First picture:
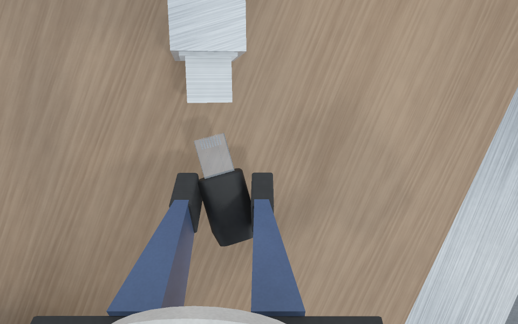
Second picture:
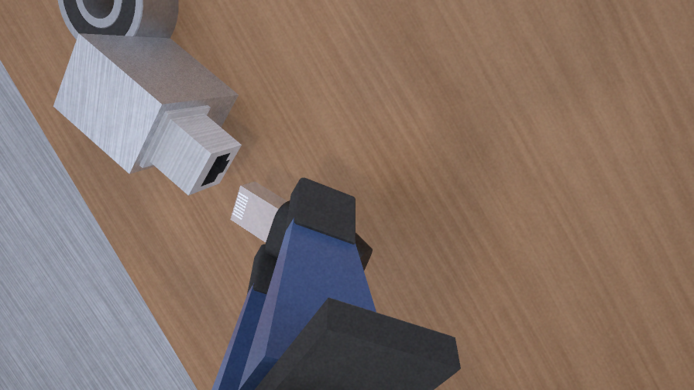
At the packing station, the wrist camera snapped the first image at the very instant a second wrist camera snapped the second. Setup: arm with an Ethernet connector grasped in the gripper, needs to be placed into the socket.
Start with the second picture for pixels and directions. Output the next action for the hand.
Tilt the Ethernet connector's back end 7.5 degrees down in the image and 13.2 degrees farther from the camera, pivoting on its leading end. Shift the Ethernet connector 1.7 mm up in the image and 1.5 mm farther from the camera. Then push it straight in.
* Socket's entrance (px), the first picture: x=208, y=102
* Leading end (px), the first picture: x=208, y=136
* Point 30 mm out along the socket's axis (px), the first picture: x=211, y=179
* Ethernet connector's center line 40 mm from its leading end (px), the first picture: x=236, y=235
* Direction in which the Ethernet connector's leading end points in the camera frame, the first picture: [-0.26, -0.96, -0.11]
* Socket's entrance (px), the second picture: x=215, y=169
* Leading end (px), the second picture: x=242, y=199
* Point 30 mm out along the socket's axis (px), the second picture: x=289, y=233
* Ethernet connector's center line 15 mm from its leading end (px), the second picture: x=281, y=224
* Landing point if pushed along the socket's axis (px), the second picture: x=210, y=172
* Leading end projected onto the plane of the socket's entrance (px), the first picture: x=207, y=102
